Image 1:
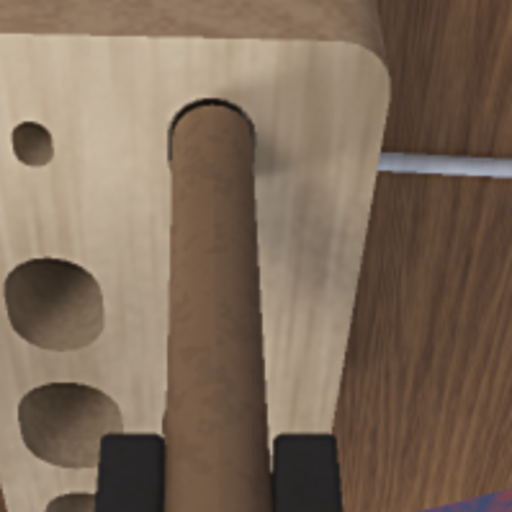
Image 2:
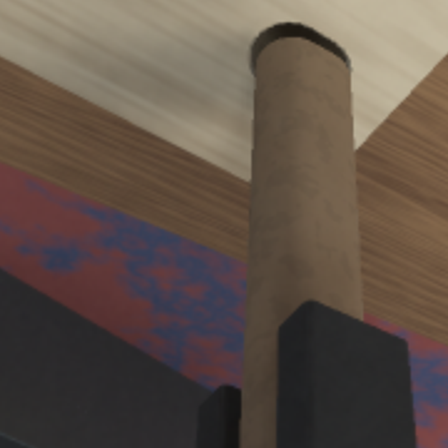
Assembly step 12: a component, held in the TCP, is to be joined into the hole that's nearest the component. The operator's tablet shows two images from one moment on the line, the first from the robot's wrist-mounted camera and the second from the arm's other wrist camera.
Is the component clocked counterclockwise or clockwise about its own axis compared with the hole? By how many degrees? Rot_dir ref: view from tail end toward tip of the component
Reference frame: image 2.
Counterclockwise, 1 degree

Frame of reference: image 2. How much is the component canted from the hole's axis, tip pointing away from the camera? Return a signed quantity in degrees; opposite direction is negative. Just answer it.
-1

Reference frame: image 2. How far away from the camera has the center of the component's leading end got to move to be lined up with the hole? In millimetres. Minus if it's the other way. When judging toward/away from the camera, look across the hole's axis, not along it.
-0.6
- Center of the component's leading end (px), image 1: [212, 151]
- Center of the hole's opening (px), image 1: [211, 148]
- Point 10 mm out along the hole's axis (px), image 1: [210, 187]
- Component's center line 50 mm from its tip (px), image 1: [216, 379]
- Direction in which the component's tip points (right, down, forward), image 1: [-0.01, -0.78, 0.63]
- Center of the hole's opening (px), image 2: [299, 64]
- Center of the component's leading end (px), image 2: [303, 74]
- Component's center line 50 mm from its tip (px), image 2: [304, 294]
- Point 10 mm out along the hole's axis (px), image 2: [299, 100]
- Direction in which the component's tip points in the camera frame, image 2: [0.00, -0.80, 0.61]
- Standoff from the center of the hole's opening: 2.1 mm
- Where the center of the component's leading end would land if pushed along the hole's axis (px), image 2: [303, 67]
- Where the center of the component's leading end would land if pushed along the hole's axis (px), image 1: [212, 144]

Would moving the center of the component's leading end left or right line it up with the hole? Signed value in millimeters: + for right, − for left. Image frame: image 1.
-0.2
